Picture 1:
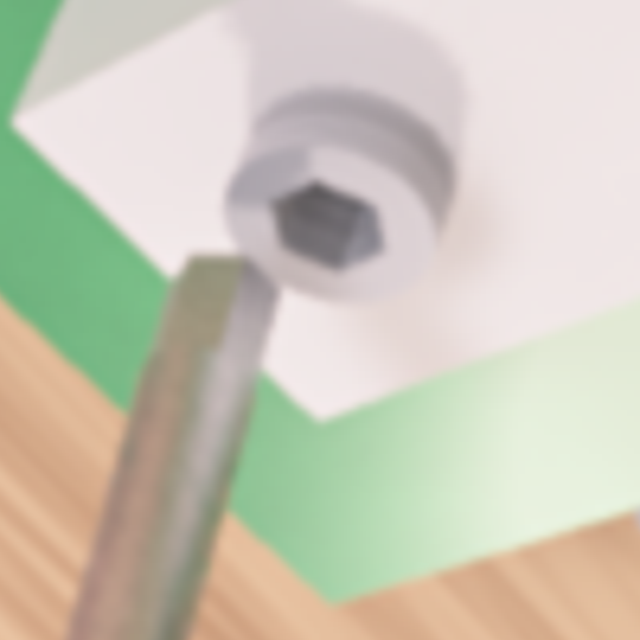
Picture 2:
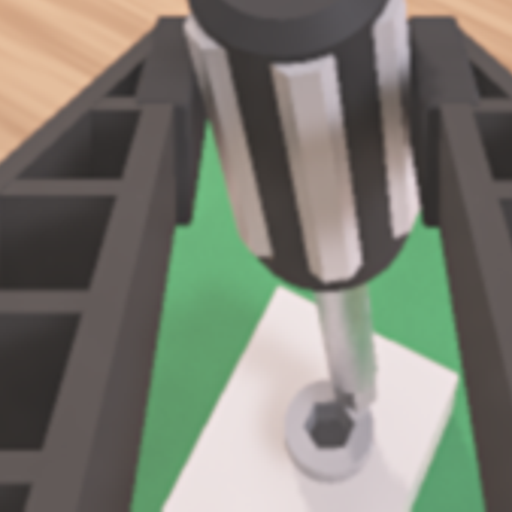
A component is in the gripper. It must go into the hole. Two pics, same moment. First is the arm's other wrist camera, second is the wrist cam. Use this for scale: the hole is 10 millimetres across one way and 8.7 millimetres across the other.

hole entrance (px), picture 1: (327, 227)
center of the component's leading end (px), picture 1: (227, 282)
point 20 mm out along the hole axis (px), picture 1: (255, 421)
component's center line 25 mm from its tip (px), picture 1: (154, 542)
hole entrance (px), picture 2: (329, 425)
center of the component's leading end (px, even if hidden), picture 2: (356, 389)
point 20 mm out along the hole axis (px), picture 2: (330, 386)
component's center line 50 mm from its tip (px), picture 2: (337, 271)
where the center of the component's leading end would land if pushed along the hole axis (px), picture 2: (356, 399)
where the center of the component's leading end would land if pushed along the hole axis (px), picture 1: (245, 234)
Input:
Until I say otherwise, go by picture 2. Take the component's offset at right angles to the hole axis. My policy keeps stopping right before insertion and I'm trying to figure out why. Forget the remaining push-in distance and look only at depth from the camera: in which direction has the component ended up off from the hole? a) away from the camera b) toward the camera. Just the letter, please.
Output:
a
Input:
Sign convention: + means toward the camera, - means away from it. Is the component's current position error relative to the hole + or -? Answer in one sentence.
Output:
The error is -.
